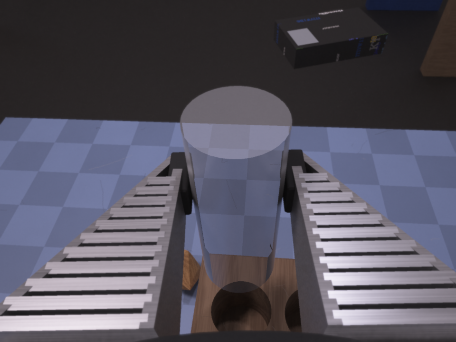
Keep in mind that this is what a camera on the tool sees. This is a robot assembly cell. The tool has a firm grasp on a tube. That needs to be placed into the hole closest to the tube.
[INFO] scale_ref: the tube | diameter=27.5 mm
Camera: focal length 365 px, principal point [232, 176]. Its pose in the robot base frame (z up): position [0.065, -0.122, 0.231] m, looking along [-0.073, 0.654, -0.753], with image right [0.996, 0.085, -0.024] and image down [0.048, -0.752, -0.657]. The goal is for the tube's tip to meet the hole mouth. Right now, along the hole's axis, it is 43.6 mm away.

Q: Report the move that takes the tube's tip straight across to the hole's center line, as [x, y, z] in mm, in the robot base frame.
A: [0.7, -2.7, 0.0]
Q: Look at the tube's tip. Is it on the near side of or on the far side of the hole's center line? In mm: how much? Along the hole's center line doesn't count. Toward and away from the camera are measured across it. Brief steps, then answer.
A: Lower end at [239, 260], hole at [241, 309]
Gap along the axis ≈ 43.6 mm
Pushed straight in, it lands at [240, 304]
Its miss has a component of 5.7 px to the far side
Scale that way ≈ 2.05 px/mm
Offset = 5.7 / 2.05 = 2.8 mm
Final answer: Far side, 2.8 mm
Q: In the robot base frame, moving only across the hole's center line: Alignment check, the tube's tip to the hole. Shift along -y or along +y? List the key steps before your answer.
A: Move right ≈ 0.5 mm, along [1.00, 0.09, 0.00]
Move to the far side ≈ -2.8 mm, along [-0.09, 1.00, 0.00]
y: 0.5 × 0.09 + -2.8 × 1.0 = -2.8 mm
Final answer: -y
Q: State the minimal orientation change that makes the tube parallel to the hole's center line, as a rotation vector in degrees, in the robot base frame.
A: [0, 0, 0]
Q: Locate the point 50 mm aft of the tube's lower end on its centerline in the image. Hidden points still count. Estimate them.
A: [237, 177]
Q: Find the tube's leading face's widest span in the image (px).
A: 63 px
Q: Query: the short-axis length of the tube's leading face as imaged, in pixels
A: 56 px
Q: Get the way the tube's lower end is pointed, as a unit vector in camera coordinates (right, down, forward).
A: [0.02, 0.66, 0.75]
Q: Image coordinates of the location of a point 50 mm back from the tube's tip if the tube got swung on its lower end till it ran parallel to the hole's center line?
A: [237, 177]
